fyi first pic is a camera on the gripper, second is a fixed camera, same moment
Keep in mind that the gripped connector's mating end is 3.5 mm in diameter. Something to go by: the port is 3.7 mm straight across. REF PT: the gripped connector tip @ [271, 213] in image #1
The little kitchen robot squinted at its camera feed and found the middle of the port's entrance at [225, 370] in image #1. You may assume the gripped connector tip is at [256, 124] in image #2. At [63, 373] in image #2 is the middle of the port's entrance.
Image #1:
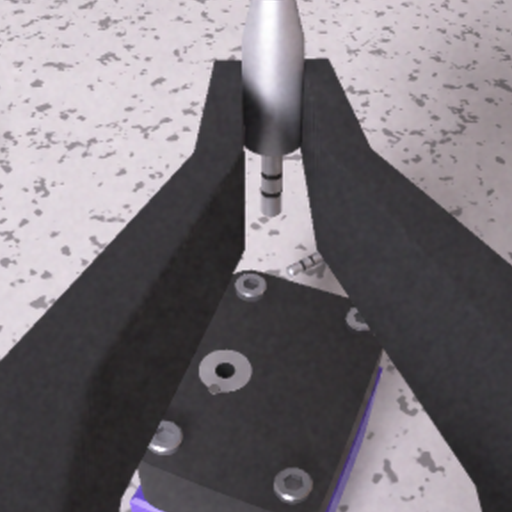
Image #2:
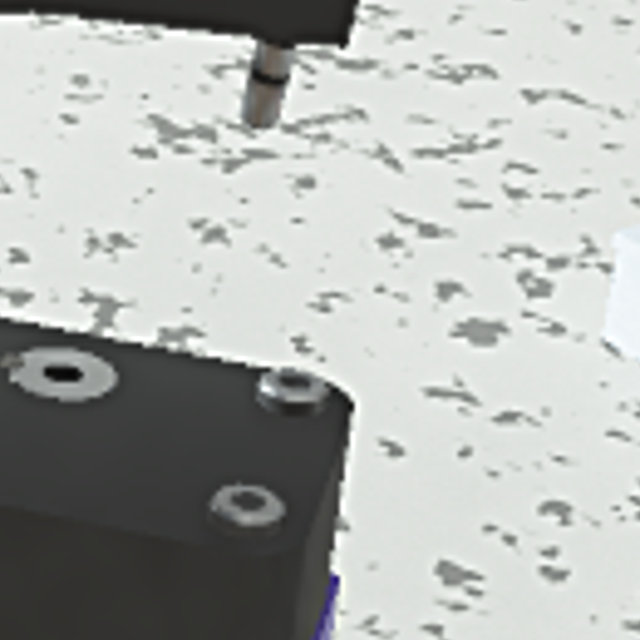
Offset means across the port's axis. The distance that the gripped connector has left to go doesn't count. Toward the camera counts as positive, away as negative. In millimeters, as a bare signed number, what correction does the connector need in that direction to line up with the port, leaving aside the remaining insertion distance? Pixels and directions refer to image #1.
12.9
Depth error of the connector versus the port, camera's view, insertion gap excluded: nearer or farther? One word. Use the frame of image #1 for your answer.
farther
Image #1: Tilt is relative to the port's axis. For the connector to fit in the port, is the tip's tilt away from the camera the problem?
No
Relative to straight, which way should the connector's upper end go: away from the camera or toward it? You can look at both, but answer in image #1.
Its upper end should go toward the camera.
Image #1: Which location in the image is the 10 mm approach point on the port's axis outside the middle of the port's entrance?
[224, 337]
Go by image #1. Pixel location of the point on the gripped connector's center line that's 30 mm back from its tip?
[273, 47]
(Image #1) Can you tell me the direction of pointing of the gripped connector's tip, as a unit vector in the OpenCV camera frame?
[0.02, 0.90, 0.44]
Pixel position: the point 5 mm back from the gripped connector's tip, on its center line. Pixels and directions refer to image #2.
[270, 70]
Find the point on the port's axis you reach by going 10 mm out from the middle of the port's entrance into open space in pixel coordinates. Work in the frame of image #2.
[74, 272]
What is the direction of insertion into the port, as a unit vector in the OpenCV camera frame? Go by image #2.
[-0.08, 0.91, 0.41]
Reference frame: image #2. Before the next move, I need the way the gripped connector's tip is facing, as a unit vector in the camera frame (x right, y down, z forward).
[-0.20, 0.91, 0.37]
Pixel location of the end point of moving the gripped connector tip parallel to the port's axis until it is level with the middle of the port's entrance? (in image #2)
[219, 415]
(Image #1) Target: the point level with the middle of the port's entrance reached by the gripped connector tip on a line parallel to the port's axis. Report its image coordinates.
[265, 317]
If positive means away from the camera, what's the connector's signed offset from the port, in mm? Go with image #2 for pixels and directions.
-4.2 mm
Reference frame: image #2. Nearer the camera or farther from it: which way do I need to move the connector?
Farther from it.
